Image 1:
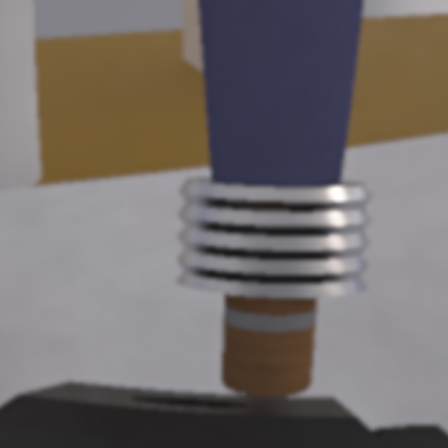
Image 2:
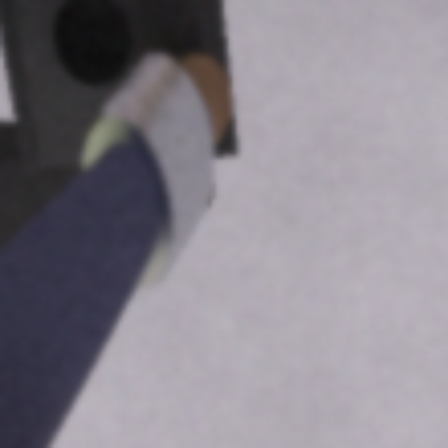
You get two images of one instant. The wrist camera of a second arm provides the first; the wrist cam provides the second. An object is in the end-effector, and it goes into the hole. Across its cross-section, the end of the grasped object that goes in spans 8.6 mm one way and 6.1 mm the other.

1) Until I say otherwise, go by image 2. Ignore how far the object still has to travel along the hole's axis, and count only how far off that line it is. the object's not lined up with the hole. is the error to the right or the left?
to the right

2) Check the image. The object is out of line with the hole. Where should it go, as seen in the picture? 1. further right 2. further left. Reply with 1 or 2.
2

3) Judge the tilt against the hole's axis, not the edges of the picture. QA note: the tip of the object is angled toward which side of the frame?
Right

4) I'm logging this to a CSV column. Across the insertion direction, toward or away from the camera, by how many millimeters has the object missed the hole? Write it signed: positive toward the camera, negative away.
-4.7

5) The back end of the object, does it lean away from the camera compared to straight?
Yes

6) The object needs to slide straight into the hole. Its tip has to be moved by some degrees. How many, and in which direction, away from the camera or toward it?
3 degrees, away from the camera.

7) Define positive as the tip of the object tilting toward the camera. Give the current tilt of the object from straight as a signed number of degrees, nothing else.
3
